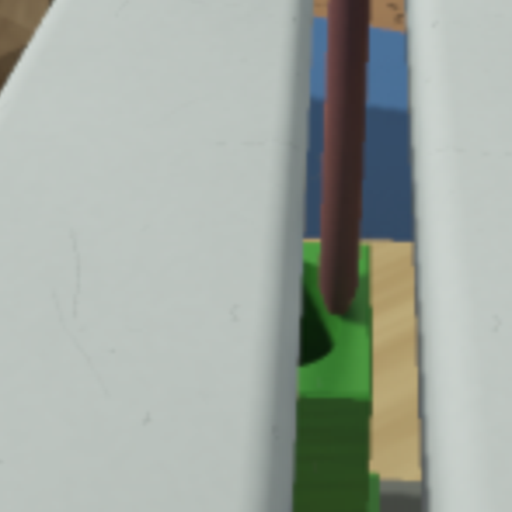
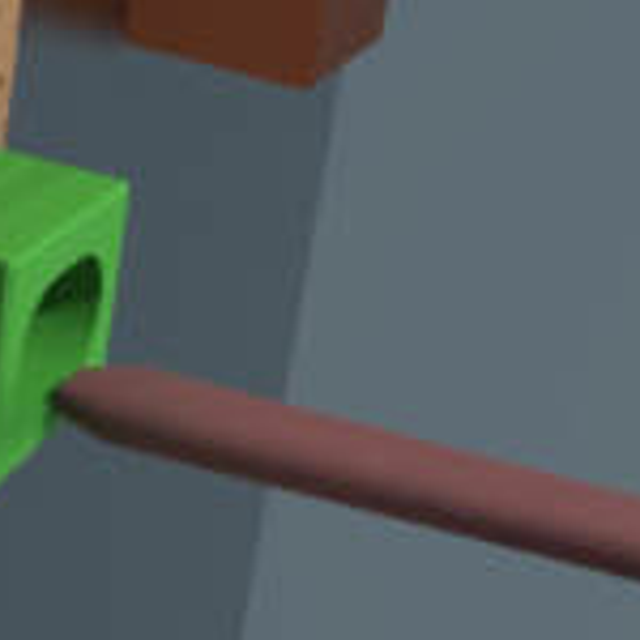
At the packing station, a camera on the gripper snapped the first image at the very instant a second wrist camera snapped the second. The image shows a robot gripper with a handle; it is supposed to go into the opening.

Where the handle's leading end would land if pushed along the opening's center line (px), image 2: (62, 388)
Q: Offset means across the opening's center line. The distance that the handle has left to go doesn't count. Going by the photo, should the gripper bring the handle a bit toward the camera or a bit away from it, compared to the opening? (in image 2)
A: A bit toward the camera, 4 mm.
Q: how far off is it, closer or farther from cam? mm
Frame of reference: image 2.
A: farther, 4 mm
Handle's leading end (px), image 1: (337, 296)
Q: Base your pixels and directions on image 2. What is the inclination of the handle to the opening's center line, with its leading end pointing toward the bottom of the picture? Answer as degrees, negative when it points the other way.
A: 0
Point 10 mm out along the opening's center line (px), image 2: (198, 368)
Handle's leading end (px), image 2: (69, 390)
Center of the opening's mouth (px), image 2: (61, 333)
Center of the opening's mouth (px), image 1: (289, 311)
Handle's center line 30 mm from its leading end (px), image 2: (467, 493)
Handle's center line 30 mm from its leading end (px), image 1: (346, 62)
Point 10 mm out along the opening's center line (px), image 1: (291, 235)
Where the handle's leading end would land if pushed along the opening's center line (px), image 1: (337, 300)
